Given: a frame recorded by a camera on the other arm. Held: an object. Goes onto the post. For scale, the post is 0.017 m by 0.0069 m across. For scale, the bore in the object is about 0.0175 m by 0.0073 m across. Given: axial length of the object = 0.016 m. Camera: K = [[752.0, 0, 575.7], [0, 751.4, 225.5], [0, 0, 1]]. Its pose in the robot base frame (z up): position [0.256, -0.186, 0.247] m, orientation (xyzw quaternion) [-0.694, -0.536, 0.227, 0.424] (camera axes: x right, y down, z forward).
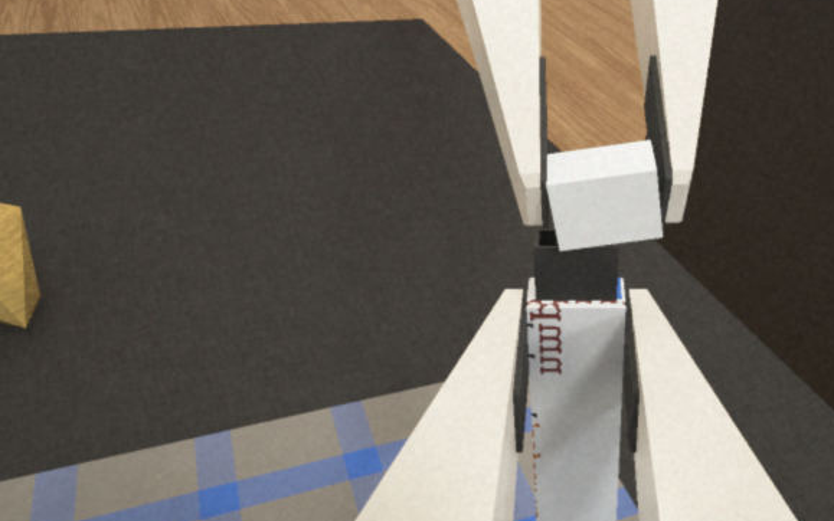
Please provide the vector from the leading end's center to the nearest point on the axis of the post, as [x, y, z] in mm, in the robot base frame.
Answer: [-2.1, -6.3, -0.9]
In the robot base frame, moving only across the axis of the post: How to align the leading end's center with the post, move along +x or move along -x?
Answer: -x
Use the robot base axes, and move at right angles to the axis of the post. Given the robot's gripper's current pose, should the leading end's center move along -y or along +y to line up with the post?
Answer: -y
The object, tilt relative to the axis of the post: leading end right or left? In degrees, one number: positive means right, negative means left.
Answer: 8
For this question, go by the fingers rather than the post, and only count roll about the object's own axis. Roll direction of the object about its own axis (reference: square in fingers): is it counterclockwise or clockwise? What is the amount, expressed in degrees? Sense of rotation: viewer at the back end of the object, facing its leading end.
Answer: 0°
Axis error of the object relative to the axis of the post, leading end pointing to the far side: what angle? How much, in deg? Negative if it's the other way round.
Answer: 7
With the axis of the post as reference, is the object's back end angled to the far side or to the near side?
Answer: near side
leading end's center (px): (609,228)
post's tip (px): (576,237)
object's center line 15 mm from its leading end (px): (600,168)
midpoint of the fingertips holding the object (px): (605,205)
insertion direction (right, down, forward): [0.00, 0.85, 0.53]
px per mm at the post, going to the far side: 2.7
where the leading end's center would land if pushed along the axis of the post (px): (609,237)
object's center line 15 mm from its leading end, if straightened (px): (611,162)
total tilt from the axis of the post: 11°
